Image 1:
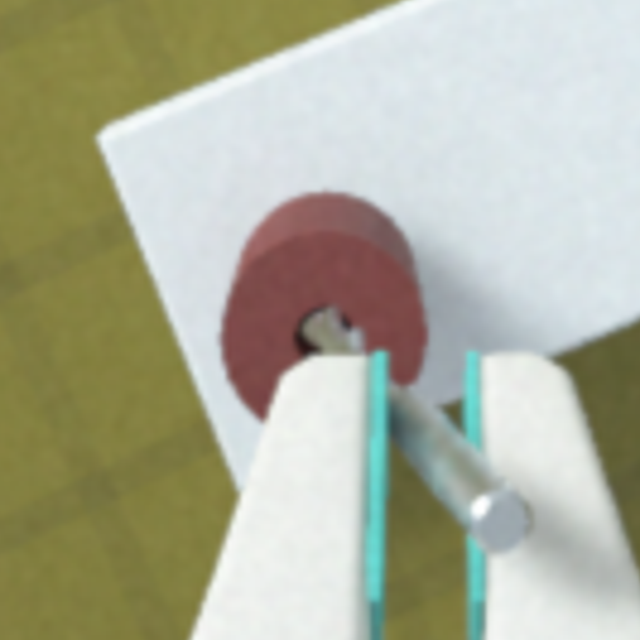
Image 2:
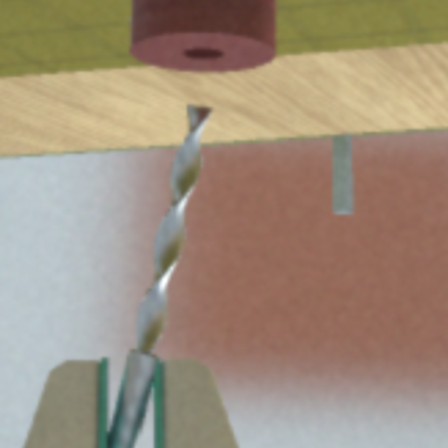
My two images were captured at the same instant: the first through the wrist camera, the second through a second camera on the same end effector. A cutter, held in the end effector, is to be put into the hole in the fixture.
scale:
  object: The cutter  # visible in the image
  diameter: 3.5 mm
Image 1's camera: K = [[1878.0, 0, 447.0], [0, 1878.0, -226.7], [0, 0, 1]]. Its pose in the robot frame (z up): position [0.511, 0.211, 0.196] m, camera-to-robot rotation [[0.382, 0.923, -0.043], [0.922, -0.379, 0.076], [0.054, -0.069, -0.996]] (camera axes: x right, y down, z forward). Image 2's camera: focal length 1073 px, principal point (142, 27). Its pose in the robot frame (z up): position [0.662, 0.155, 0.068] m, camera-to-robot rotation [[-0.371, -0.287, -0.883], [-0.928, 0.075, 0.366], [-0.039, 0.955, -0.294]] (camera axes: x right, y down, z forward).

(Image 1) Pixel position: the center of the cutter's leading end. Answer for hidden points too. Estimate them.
(323, 321)
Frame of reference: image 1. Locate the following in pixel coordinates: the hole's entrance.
(323, 336)
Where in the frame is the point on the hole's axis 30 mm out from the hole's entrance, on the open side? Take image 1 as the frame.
(319, 436)
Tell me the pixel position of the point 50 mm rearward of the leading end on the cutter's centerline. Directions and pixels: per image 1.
(489, 508)
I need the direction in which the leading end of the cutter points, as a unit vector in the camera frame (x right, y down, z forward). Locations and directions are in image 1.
[-0.25, 0.07, 0.97]
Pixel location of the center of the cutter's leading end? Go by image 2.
(200, 107)
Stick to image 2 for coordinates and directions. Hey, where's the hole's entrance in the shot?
(202, 53)
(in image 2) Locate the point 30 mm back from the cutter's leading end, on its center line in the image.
(142, 359)
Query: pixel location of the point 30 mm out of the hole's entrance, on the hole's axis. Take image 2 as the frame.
(197, 311)
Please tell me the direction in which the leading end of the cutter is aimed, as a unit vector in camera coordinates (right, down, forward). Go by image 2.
[0.23, -0.93, 0.28]
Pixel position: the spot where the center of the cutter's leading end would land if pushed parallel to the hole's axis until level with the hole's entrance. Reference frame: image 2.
(201, 59)
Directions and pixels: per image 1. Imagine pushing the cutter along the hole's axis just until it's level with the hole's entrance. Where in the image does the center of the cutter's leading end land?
(324, 305)
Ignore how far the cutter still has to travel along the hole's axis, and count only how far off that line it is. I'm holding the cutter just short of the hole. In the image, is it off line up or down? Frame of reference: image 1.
up
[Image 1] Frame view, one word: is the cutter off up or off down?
up
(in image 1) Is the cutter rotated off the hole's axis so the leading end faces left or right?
left
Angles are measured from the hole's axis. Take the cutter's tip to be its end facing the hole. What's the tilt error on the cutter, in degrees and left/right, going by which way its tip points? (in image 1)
11° left
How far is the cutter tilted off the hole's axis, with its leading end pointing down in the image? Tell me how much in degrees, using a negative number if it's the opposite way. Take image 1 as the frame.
0
